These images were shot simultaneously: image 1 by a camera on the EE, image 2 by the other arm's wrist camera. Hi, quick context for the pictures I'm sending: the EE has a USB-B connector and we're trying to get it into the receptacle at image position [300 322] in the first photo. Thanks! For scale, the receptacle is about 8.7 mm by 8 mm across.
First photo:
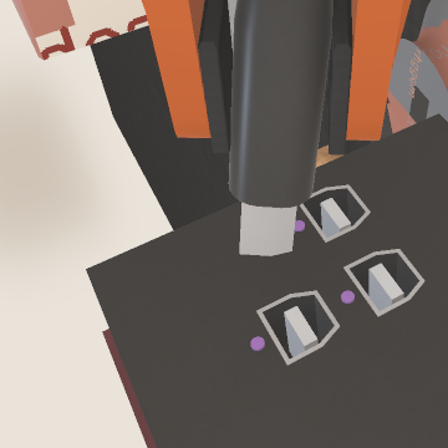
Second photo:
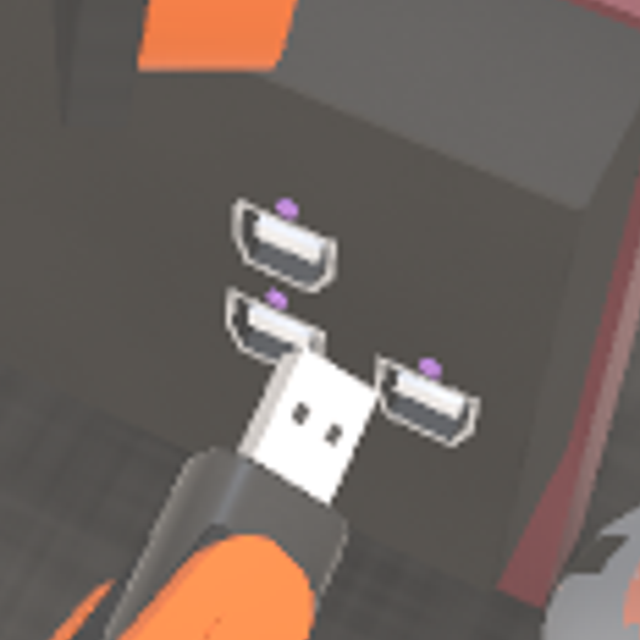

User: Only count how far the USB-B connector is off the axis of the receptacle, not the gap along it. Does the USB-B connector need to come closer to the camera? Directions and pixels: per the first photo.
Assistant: Yes.

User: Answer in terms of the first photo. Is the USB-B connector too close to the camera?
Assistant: No.

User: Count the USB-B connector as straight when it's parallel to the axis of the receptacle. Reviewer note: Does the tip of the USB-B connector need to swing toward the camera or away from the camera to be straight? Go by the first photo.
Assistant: The tip needs to swing 6° away from the camera.

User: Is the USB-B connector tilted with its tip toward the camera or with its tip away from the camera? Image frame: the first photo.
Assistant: It's tilted 6° with its tip toward the camera.

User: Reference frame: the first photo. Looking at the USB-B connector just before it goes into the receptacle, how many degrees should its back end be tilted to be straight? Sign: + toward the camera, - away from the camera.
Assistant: +6°

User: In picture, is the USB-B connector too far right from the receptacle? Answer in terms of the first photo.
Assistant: No

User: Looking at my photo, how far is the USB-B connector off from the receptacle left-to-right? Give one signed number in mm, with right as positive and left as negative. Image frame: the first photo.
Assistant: -3.1 mm

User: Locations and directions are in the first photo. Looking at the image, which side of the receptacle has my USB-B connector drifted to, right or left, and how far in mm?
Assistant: Left, 3.1 mm

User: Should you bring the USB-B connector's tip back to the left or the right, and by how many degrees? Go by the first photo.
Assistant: The right, 9°

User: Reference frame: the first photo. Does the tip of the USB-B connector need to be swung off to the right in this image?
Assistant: Yes.

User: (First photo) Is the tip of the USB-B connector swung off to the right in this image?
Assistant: No.

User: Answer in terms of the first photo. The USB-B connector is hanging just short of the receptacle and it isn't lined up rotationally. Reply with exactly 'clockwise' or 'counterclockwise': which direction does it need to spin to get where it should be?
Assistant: counterclockwise

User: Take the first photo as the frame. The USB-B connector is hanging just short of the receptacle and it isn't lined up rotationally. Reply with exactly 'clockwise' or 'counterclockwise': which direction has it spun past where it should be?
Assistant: clockwise
